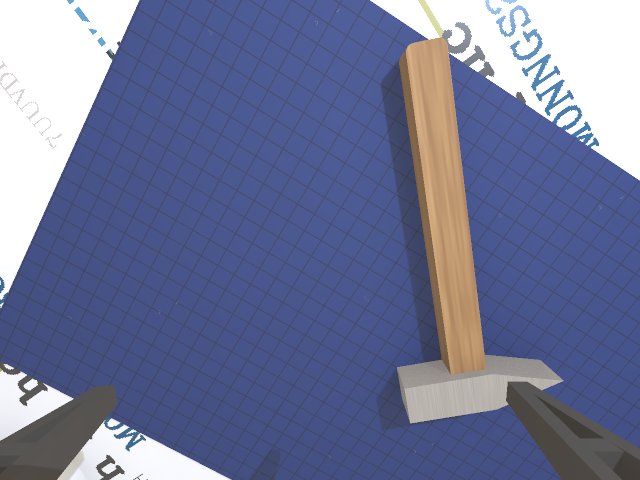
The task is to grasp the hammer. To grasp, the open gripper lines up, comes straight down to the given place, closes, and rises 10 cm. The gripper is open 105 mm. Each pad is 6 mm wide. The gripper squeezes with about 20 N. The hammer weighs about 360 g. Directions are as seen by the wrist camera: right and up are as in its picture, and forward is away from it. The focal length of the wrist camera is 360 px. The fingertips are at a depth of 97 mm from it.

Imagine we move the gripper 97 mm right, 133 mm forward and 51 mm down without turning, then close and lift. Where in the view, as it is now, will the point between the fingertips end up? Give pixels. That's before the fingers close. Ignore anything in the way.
(467, 384)

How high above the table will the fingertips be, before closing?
8 mm

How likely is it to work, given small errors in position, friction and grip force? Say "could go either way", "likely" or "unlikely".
unlikely

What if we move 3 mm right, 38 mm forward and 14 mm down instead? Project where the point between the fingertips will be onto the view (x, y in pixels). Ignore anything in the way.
(319, 386)

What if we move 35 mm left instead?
(179, 393)

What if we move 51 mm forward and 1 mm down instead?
(313, 343)

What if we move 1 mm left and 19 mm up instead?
(305, 322)
